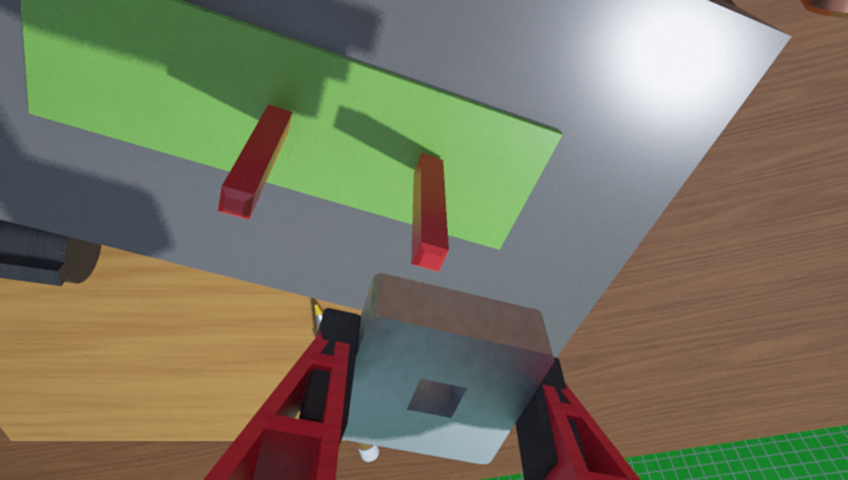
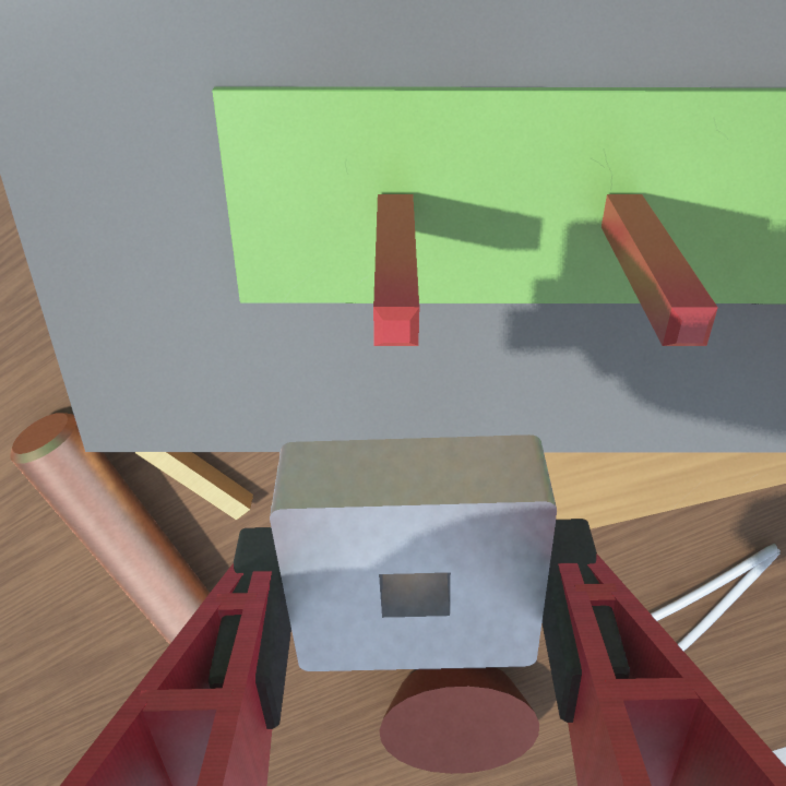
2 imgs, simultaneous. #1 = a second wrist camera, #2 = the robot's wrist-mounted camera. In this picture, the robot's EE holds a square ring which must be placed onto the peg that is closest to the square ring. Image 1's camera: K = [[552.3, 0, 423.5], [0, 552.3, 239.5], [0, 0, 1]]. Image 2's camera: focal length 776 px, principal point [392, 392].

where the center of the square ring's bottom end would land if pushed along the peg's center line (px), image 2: [408, 367]
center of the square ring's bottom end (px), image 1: [434, 351]
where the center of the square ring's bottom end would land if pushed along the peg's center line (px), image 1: [432, 237]
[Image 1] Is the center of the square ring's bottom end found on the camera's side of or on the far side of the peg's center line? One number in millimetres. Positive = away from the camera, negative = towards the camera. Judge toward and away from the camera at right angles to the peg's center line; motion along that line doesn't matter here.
-7.4
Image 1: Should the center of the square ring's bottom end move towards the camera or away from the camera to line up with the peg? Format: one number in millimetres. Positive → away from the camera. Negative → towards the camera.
7.4
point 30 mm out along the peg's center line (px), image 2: [397, 451]
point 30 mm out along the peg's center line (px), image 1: [431, 351]
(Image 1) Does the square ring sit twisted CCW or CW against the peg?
It sits twisted 2° CCW.
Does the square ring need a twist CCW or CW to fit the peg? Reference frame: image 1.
It needs a 2° twist CW.
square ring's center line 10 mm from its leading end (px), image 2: [415, 587]
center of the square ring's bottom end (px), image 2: [413, 525]
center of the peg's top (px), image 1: [430, 261]
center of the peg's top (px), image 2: [396, 331]
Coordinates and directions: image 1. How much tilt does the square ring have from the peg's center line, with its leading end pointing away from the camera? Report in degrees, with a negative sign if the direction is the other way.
2
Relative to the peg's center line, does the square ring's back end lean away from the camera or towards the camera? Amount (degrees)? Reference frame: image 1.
2 degrees towards
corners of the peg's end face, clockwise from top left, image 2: [383, 320], [410, 320], [409, 343], [383, 343]
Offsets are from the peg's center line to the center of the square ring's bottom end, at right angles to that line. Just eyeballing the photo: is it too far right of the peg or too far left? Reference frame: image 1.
It's too far right.
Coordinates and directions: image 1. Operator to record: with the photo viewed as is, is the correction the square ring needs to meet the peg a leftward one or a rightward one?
Leftward
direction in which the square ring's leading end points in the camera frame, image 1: [-0.01, -0.57, 0.82]
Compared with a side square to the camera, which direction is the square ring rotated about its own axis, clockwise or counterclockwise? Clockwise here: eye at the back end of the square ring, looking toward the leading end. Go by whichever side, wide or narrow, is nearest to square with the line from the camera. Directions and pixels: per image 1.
clockwise
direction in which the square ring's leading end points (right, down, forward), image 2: [0.00, -0.62, 0.78]
